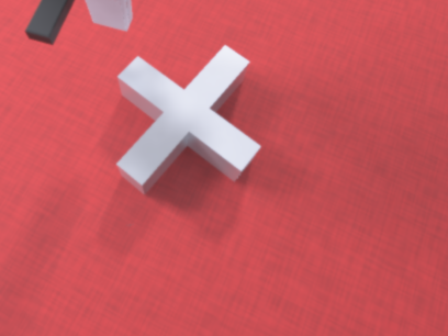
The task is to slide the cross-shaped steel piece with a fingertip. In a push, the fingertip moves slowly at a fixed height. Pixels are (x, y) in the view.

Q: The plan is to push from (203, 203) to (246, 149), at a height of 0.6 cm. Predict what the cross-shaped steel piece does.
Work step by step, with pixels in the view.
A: In the view, it goes mostly up.
The center of mass is at (185, 118).
The push's line passes right of the center of mass.
Pushing up, right of the center of mass, turns it counterclockwise.
Answer: It slides, and turns counterclockwise by about 25° (seen from above).
